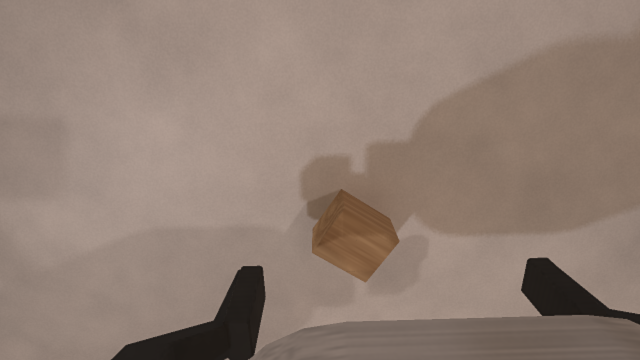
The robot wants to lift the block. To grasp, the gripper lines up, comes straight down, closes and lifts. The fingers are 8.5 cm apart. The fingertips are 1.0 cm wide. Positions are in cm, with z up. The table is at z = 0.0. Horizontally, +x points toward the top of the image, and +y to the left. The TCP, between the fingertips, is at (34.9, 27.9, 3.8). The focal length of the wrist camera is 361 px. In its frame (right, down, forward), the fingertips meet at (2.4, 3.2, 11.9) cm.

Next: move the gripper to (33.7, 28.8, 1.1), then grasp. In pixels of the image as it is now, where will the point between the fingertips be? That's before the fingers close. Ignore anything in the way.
(355, 264)

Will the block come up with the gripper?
No

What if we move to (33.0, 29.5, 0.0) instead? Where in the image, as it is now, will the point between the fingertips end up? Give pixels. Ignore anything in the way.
(338, 264)

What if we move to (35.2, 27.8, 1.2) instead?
(384, 231)

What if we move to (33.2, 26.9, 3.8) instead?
(419, 319)

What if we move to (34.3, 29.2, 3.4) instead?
(353, 286)

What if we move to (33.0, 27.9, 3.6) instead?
(389, 322)

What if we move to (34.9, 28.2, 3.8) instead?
(383, 278)

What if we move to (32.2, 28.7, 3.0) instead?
(362, 328)
